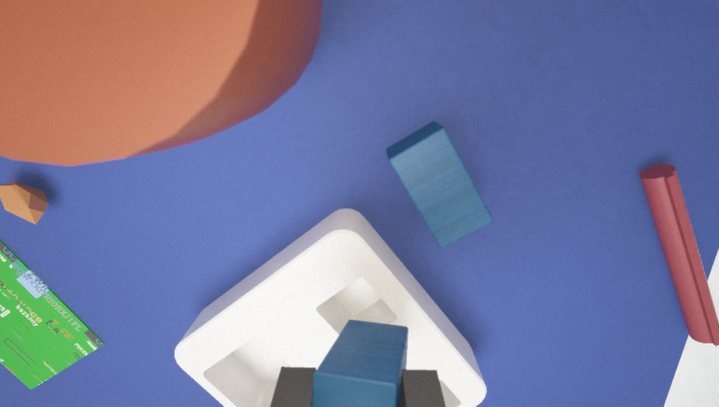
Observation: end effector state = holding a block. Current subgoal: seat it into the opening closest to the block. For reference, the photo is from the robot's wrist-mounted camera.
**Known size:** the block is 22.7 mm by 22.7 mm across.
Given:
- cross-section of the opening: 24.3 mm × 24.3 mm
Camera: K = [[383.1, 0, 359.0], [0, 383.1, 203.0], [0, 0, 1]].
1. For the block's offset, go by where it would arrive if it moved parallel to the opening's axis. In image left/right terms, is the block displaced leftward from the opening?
No
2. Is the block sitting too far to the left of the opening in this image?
No
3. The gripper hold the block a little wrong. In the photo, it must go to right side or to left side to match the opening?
Left side
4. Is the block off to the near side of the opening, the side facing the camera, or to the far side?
far
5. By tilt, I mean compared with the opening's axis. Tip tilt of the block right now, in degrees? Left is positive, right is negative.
-11°
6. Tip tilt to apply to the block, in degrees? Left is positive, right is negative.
+11°
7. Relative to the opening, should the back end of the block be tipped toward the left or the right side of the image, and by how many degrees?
Toward the right side, 11 degrees
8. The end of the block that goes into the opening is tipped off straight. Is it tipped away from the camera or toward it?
away
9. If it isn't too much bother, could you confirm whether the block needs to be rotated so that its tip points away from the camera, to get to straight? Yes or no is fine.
No
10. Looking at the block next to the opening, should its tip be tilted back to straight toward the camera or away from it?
Its tip should be tilted back toward the camera.
